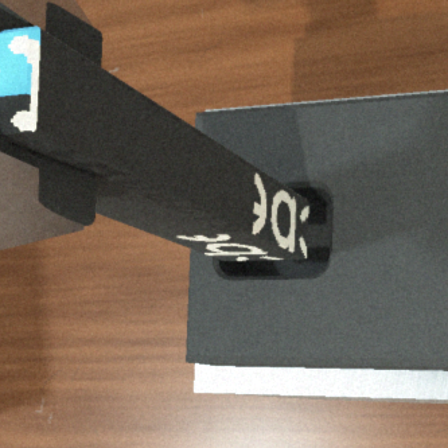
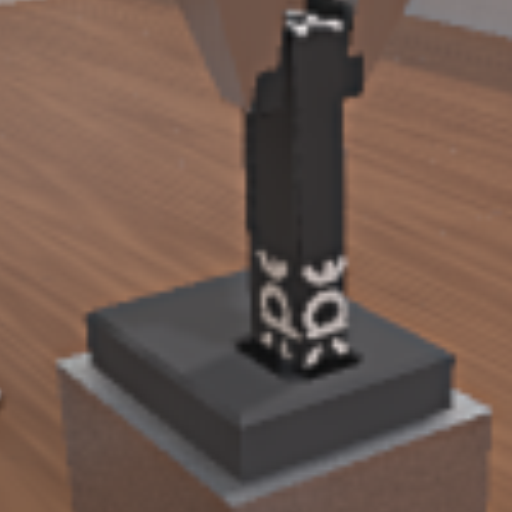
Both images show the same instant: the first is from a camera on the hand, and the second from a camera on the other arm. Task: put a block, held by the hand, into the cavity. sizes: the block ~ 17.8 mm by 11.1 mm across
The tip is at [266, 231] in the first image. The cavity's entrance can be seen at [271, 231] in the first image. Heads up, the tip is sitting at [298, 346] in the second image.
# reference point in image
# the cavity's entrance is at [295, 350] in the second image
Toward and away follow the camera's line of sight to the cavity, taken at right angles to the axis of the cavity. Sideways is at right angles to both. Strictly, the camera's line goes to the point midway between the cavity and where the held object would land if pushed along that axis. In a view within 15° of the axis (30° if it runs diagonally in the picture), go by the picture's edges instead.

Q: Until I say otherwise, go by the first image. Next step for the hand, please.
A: It's lined up and straight, so slide it straight in.
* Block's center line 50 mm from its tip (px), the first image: [68, 133]
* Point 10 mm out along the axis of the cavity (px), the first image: [244, 217]
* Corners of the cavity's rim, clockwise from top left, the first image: [219, 190], [330, 184], [326, 274], [215, 276]
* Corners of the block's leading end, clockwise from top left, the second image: [254, 338], [295, 326], [343, 354], [301, 367]
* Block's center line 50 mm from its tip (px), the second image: [291, 97]
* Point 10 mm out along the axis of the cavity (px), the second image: [294, 303]
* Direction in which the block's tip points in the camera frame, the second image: [0.02, 0.92, 0.39]
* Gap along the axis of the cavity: 0.0010 m
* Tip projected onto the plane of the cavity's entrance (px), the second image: [298, 351]
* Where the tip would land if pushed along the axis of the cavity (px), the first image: [269, 233]
